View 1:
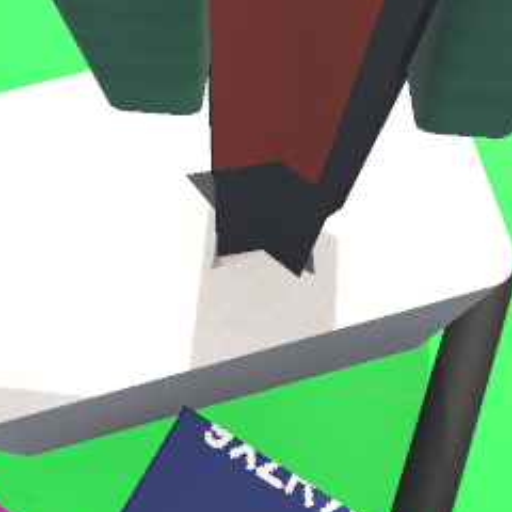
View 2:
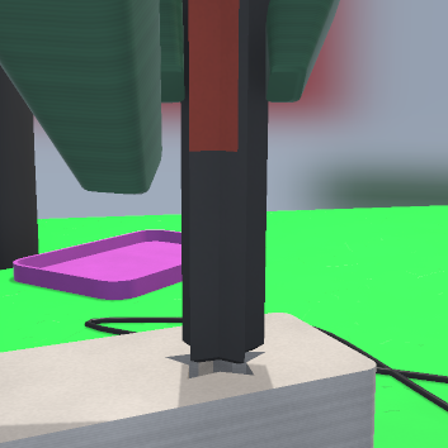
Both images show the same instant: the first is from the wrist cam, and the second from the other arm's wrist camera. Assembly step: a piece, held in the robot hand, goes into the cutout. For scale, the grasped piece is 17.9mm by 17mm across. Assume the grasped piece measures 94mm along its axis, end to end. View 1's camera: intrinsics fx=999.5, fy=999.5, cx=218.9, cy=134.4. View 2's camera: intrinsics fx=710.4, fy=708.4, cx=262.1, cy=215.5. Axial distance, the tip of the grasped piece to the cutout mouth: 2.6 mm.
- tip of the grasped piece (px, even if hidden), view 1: (271, 214)
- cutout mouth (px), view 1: (265, 203)
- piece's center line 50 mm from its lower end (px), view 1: (298, 84)
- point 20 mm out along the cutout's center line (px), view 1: (271, 157)
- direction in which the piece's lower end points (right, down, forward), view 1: [0.00, 0.30, 0.95]
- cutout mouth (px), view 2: (217, 360)
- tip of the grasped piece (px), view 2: (221, 352)
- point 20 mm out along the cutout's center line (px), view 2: (216, 270)
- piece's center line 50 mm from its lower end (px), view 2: (222, 117)
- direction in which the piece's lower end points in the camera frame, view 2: [-0.02, 0.98, 0.20]
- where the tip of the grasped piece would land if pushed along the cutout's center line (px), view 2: (221, 363)
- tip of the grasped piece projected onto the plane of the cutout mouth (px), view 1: (270, 219)
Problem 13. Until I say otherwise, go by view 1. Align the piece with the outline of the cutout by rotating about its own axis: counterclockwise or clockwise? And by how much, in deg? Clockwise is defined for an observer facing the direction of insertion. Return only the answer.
counterclockwise, 12 degrees
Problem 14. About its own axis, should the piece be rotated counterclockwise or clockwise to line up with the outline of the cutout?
counterclockwise
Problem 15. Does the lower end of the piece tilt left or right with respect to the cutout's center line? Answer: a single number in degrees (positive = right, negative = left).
-1
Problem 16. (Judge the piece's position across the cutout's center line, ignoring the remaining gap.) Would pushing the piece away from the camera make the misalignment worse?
No
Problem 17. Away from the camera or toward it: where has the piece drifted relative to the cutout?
Toward it
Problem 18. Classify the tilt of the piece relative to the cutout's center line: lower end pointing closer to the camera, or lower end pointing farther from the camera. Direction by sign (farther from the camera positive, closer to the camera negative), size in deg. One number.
2
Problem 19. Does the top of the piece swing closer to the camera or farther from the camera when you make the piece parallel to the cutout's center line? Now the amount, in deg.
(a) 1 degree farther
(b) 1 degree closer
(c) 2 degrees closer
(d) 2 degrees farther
d
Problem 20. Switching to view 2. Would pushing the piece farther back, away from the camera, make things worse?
No
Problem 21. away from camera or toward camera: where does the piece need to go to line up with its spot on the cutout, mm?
away from camera, 2 mm
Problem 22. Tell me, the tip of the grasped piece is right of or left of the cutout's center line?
right
